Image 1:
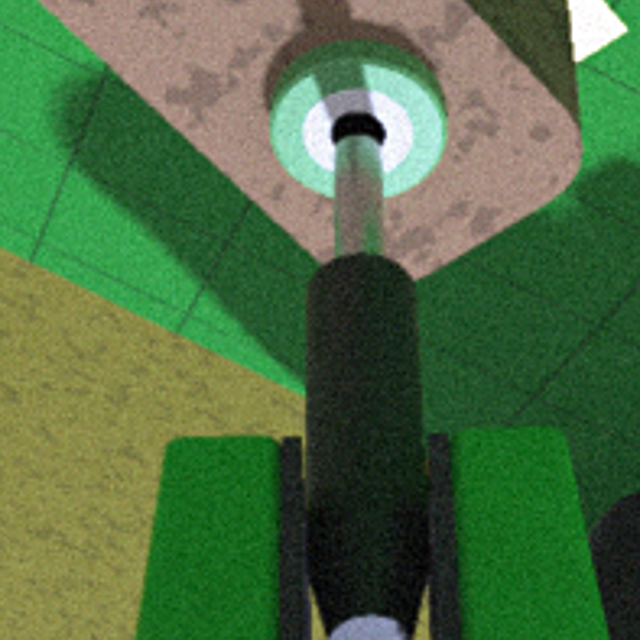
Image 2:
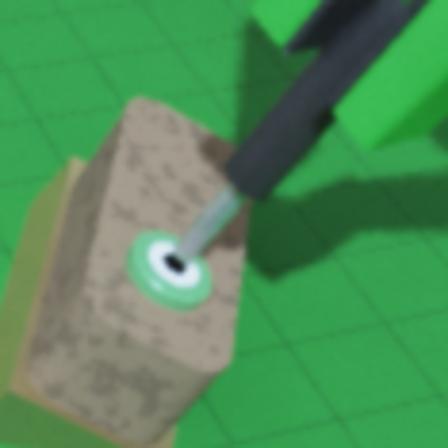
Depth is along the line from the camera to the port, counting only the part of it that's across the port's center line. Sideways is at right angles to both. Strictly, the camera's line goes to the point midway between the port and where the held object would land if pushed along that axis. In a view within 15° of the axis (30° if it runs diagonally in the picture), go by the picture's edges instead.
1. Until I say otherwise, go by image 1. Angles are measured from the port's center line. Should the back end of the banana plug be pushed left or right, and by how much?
Left, 2°
